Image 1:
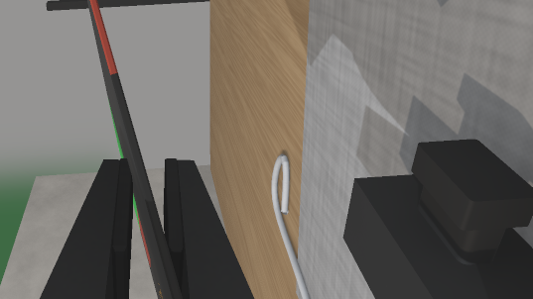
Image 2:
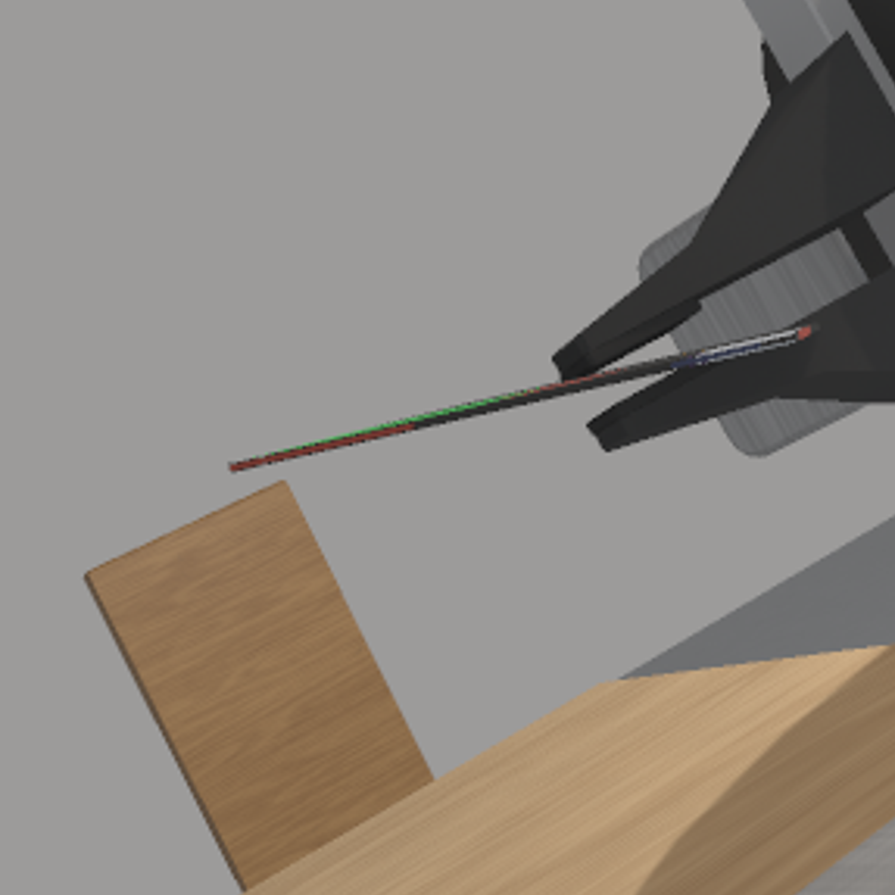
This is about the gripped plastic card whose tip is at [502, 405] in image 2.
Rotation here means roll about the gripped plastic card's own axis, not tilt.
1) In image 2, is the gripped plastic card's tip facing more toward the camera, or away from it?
toward
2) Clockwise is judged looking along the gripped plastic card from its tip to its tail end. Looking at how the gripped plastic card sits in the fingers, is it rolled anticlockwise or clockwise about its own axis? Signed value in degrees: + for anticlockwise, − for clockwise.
-17
